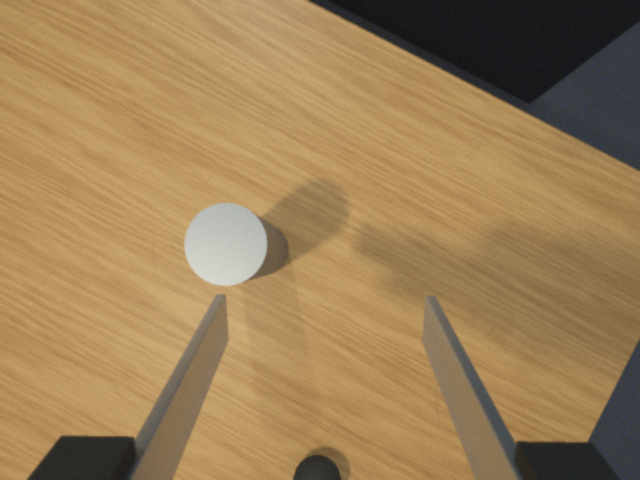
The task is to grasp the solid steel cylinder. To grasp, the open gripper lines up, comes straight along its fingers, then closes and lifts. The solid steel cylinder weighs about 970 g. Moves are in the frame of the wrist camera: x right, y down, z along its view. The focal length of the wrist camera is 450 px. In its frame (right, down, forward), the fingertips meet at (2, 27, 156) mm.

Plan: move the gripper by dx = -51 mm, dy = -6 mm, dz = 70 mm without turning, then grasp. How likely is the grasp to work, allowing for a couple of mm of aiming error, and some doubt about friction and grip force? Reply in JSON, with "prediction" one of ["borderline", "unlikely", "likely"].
{"prediction": "borderline"}

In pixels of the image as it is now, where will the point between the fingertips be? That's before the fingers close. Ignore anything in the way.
(221, 282)

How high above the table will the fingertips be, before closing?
91 mm

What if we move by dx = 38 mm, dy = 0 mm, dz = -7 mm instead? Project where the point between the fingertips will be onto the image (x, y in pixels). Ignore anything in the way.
(438, 322)

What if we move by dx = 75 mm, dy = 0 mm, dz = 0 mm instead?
(541, 318)
